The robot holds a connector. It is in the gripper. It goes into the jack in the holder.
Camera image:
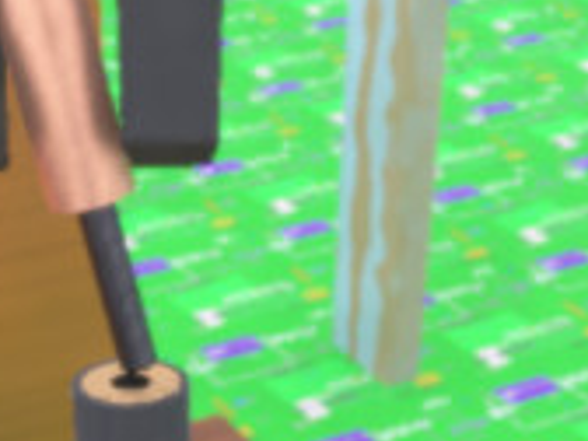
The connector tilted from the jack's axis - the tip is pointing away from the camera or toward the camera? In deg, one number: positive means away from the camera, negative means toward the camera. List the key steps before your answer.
If it were straight, the connector would be seen about 66° from end-on
It's seen about 70° from end-on
Its rear end leans 70 - 66 = 4° away from the camera, so its tip points toward the camera
Answer: -4

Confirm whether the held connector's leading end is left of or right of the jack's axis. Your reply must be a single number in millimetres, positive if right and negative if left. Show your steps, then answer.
Tip at [140, 367], jack at [130, 382]
Gap along the axis ≈ 1.9 mm
Pushed straight in, it lands at [141, 385]
Its miss has a component of 10.0 px right
Scale that way ≈ 9.8 px/mm
Offset = 10.0 / 9.8 = 1.0 mm
Answer: 1.0

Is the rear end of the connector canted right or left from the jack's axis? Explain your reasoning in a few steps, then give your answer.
Tip at [140, 367]
30 mm back along its center line: [57, 71]
If it were straight, that would be at [131, 65]
The difference has a component of 73.7 px left
At about 10.92 px/mm, that's 73.7 / 10.92 = 6.7 mm
Its rear end leans asin(6.7 / 30) = 13° that way, so its tip points right
Answer: Left

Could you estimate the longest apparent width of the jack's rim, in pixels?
43 px

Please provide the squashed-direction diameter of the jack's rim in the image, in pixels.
18 px

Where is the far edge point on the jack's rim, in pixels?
[130, 373]

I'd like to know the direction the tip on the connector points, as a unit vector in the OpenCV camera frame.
[0.24, 0.85, 0.47]
